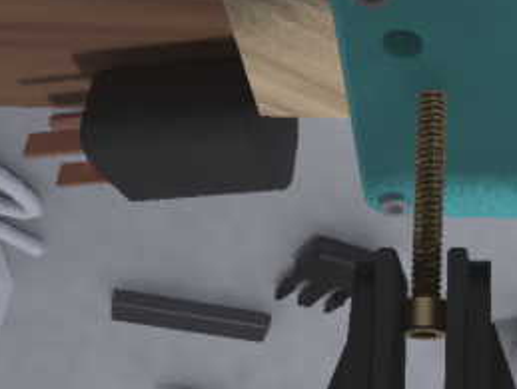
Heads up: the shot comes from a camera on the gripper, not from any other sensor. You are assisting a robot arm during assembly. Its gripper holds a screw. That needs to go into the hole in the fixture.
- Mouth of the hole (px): [402, 44]
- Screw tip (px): [432, 95]
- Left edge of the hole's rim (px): [380, 42]
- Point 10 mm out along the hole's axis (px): [397, 107]
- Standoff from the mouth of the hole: 2 mm
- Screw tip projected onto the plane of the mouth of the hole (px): [432, 86]
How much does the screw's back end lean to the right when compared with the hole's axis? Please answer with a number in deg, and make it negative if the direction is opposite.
+1
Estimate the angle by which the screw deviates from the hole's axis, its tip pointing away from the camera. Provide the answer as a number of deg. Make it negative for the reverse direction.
-8
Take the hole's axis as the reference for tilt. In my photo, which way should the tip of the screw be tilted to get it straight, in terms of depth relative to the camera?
Away from the camera
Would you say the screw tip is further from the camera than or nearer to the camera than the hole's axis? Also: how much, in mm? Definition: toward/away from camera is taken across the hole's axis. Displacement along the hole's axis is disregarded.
Further, 8 mm
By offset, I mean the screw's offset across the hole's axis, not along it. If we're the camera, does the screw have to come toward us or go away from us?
toward us
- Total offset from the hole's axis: 9 mm
